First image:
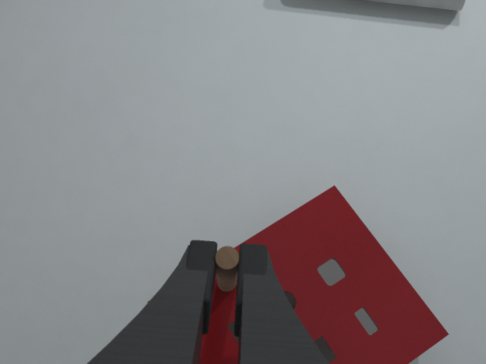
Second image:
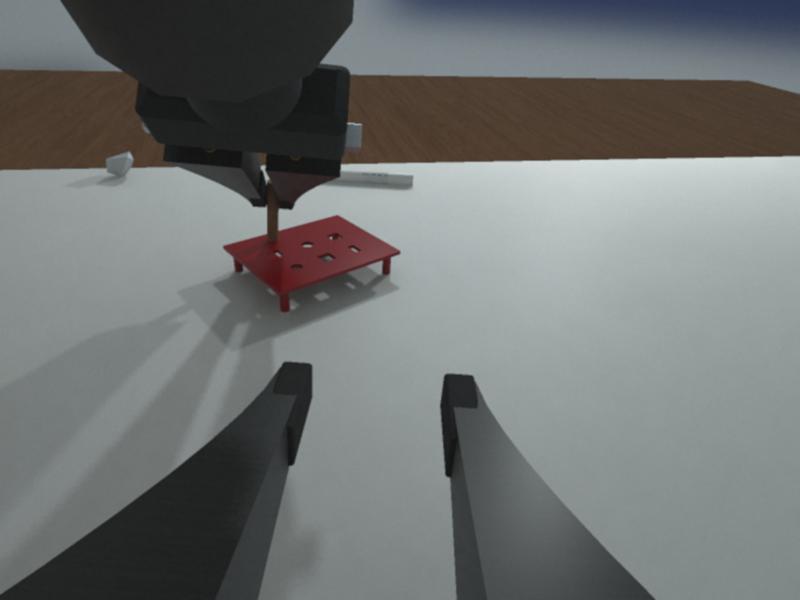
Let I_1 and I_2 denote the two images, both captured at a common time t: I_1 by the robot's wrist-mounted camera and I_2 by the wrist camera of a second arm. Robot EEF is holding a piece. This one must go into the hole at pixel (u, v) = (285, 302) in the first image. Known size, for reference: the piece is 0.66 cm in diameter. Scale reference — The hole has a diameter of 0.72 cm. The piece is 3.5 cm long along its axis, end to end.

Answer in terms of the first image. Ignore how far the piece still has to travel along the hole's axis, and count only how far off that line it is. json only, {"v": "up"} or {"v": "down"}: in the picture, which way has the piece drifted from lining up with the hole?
{"v": "up"}

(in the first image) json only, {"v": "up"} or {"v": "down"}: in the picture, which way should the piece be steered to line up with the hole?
{"v": "down"}

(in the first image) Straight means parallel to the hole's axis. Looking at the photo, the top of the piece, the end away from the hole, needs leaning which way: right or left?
left

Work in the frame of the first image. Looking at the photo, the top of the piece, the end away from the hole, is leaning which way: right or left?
right

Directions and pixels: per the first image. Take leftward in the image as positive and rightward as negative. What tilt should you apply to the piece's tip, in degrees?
-4°

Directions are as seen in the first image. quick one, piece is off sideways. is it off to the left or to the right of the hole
to the left
